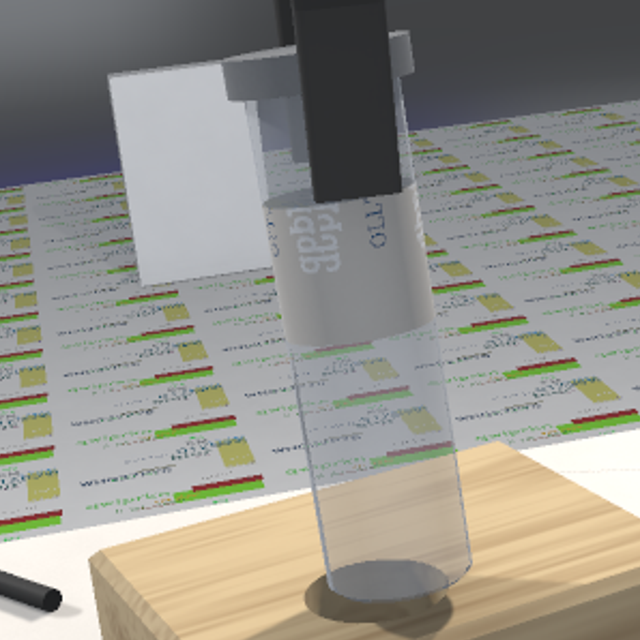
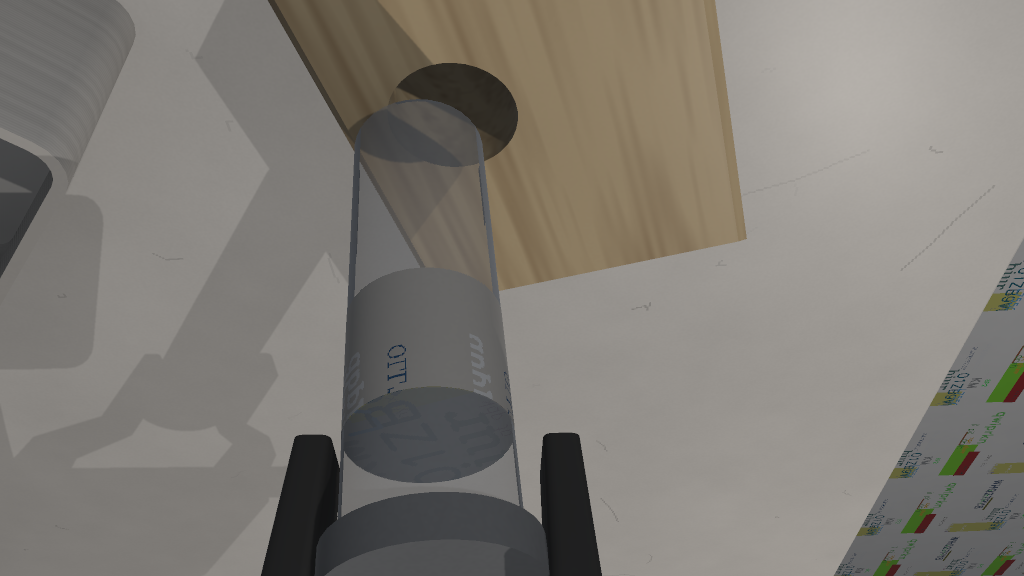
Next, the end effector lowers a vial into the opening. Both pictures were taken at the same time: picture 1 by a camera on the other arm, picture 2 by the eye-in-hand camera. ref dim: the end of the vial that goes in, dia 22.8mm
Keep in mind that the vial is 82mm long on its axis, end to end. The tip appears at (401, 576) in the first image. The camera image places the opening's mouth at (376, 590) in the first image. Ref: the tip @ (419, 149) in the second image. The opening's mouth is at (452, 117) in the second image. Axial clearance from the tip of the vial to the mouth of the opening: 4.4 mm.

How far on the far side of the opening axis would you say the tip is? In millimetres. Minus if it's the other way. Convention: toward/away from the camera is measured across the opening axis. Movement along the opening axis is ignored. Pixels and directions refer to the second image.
4
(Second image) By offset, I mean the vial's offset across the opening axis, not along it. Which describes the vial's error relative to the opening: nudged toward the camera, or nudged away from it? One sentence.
It's nudged away from the camera.
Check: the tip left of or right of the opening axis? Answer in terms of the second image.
Left
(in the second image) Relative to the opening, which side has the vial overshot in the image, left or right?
Left
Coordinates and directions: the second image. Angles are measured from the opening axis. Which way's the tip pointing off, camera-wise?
Away from the camera.
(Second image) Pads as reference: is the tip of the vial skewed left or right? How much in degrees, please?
Left, 4.3 deg
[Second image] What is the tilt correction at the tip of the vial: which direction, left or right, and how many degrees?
Right, 4.0°
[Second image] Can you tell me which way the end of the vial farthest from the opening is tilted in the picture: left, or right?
Right
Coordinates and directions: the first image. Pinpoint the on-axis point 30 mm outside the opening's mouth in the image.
(356, 414)
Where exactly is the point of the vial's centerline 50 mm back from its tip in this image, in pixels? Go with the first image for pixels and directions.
(350, 265)
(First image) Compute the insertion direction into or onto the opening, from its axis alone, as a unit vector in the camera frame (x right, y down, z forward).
[0.10, 0.94, 0.33]
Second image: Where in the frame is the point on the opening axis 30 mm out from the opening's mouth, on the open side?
(448, 238)
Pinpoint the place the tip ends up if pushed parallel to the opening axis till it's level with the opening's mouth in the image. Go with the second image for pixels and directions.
(420, 133)
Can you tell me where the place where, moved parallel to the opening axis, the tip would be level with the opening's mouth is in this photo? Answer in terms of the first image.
(403, 602)
